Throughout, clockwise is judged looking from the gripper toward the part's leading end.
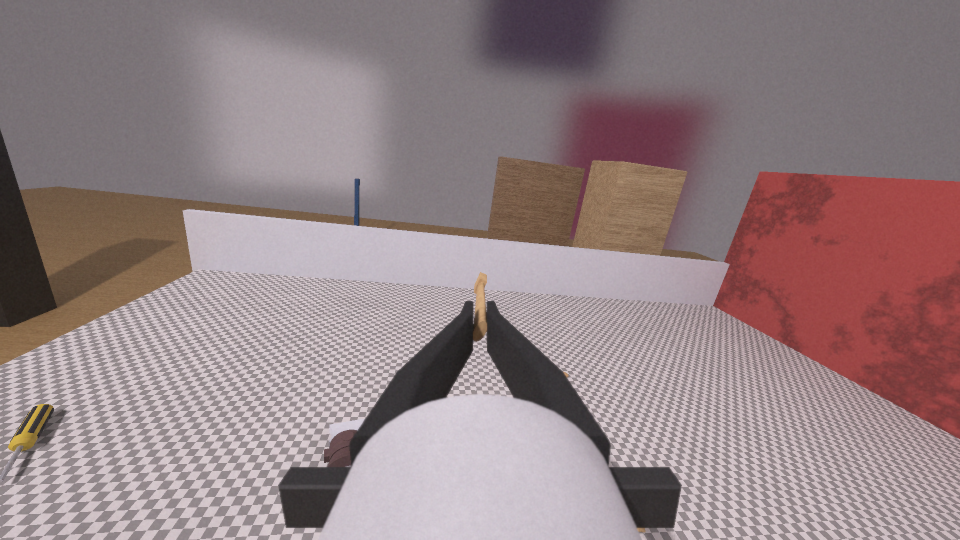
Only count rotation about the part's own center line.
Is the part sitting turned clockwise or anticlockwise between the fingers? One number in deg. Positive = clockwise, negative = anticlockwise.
23
